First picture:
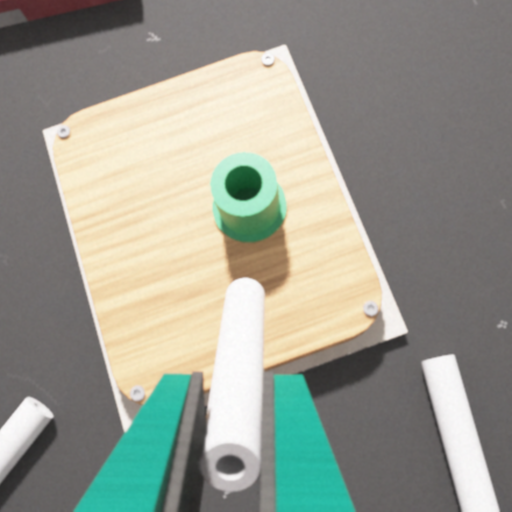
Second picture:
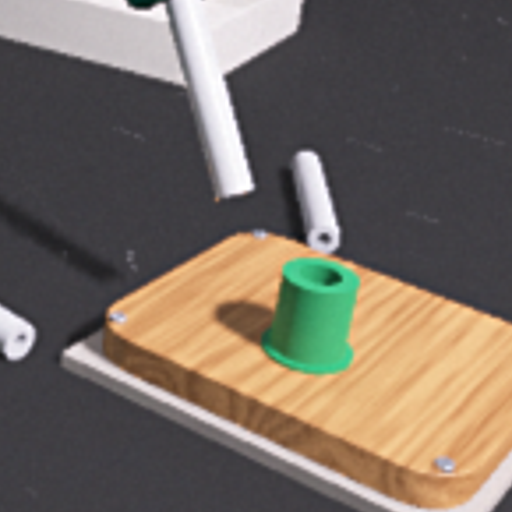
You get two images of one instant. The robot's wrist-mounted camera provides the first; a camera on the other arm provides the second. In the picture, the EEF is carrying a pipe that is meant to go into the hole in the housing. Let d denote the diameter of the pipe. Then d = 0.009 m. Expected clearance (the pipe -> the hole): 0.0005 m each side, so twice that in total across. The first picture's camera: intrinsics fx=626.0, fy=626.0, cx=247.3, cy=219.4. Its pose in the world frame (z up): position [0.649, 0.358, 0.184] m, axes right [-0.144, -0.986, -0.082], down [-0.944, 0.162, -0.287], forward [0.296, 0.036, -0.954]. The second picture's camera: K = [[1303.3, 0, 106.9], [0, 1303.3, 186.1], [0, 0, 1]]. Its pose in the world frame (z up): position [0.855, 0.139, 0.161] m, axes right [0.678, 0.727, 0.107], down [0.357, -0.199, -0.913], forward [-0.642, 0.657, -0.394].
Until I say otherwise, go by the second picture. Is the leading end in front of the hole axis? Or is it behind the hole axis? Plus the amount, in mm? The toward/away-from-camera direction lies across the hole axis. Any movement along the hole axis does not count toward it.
behind, 20.6 mm

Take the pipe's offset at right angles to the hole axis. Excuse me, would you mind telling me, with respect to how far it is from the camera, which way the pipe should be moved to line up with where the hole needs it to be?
Nearer the camera

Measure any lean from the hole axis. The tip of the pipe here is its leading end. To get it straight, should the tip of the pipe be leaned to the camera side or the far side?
Lean it 24° to the far side.

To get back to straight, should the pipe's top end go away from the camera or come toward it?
Toward

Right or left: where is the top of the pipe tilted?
left

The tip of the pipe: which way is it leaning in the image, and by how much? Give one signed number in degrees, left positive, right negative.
-25°
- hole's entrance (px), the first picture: (243, 183)
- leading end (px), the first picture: (245, 296)
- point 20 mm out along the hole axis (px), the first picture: (235, 152)
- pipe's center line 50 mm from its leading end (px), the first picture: (233, 429)
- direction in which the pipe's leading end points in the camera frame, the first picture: [0.03, -0.30, 0.95]
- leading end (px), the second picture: (234, 194)
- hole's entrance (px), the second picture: (321, 274)
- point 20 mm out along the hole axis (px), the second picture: (336, 194)
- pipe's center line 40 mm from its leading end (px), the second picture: (191, 34)
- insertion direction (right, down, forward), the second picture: [-0.11, 0.91, 0.39]
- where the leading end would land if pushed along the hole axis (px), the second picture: (230, 221)
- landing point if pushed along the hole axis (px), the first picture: (248, 301)

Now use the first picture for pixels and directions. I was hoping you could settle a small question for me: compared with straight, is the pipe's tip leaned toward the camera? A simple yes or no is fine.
No

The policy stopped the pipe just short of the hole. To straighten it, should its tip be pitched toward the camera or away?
Its tip should be pitched toward the camera.
